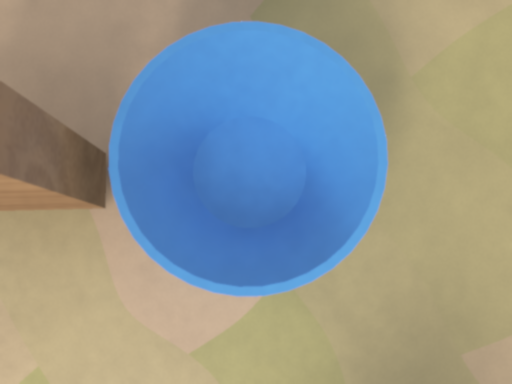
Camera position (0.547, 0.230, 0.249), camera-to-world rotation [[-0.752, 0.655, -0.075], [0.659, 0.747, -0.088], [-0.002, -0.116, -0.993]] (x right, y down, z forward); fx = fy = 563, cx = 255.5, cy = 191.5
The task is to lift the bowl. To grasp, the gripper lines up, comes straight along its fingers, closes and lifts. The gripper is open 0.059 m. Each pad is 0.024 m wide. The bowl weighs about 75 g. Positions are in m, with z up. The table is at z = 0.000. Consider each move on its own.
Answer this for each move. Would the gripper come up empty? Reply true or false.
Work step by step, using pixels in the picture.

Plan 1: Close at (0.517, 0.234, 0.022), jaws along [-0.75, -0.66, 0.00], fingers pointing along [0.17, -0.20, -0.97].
Open fingertips: (309, 290) and (327, 146)
Their height above the table: 0.022 m
Way in: a finger hits the bowl at (383, 131).
Answer: true

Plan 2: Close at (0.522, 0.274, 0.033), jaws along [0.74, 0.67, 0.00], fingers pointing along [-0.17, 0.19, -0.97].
Open fingertips: (376, 383) and (390, 225)
Their height above the table: 0.033 m
Way in: a finger hits the bowl at (361, 218).
Answer: true
